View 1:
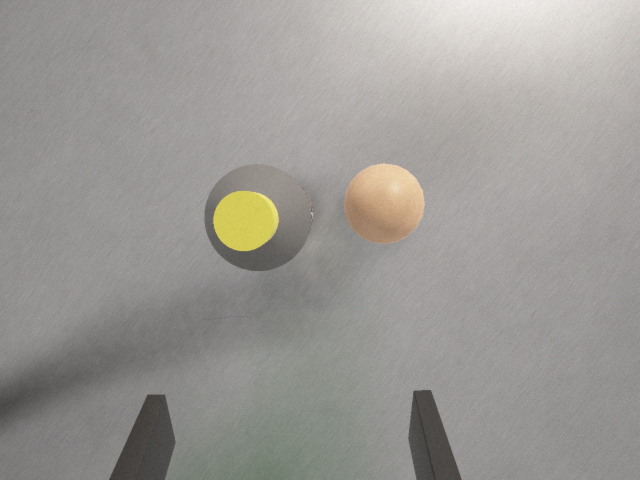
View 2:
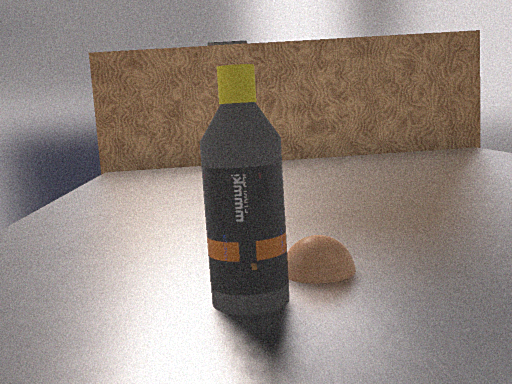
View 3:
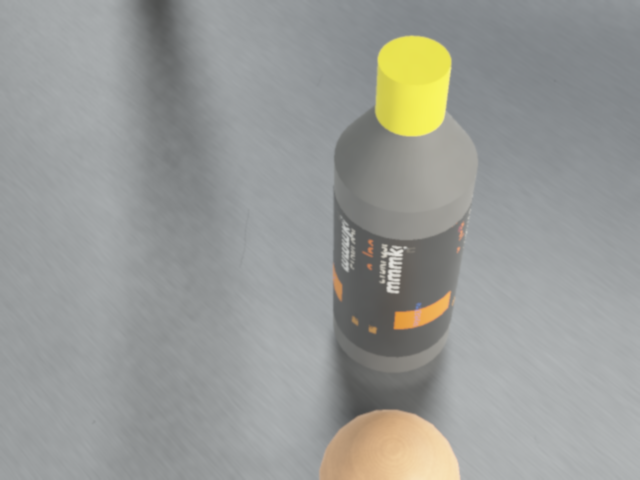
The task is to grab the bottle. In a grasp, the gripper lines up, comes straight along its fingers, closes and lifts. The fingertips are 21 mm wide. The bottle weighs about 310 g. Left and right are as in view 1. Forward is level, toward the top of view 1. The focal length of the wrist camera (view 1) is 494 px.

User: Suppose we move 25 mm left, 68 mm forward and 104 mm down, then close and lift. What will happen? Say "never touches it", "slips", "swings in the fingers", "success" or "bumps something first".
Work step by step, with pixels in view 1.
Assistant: Open fingertips: (178, 199) and (323, 197)
Their height above the table: 161 mm
Way in: clear.
The fingers overlap it by 28 mm from their tips.
Width at the pads: 27 mm
Once gripped, the pads press on it head-on.
Weight: about 310 g
Center of mass: (267, 216)
The pads can hold that.
Answer: success

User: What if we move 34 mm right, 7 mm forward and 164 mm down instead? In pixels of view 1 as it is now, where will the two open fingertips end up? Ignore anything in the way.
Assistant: (299, 297) and (414, 295)

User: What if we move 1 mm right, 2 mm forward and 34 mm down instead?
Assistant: (199, 374) and (394, 371)
